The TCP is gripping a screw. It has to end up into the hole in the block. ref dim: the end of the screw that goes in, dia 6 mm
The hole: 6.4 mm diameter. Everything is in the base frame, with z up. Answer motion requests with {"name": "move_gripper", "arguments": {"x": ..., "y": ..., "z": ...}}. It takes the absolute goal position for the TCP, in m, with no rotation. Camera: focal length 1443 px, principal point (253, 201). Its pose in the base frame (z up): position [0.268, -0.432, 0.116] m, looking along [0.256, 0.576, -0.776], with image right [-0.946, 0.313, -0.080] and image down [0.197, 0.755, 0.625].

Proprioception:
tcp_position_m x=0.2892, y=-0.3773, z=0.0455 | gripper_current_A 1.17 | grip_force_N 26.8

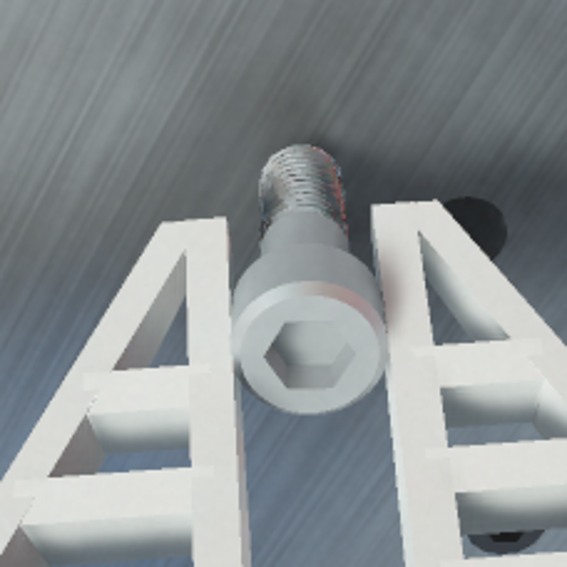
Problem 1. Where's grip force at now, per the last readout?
26.8 N
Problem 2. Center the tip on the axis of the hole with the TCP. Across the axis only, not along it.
{"name": "move_gripper", "arguments": {"x": 0.2791, "y": -0.3682, "z": 0.0453}}
